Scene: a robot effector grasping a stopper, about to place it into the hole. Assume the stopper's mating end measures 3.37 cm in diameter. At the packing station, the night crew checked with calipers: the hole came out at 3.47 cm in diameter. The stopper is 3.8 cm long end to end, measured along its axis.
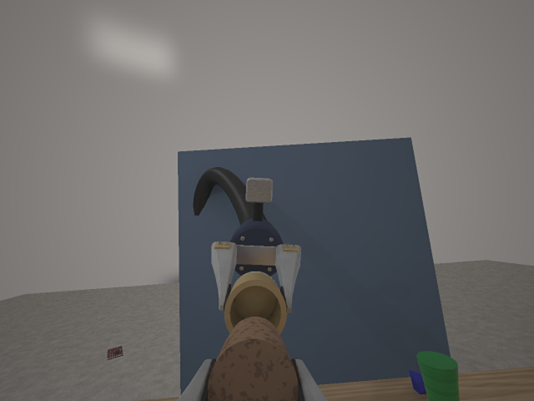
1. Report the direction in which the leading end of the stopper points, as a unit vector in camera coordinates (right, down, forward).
[-0.01, 0.19, 0.98]
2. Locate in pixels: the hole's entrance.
(255, 312)
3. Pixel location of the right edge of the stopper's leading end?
(281, 345)
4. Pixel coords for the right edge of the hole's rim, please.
(281, 312)
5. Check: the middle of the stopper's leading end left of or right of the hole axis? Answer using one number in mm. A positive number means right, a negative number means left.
-0.8
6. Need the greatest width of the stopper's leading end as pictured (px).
59
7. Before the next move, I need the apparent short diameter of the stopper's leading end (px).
53
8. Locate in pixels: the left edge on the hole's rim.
(230, 313)
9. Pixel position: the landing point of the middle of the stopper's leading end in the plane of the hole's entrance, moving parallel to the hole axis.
(254, 327)
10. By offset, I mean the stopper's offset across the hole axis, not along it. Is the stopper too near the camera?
No
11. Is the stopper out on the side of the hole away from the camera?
Yes
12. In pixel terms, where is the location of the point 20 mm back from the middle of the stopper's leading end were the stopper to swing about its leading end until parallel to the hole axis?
(254, 364)
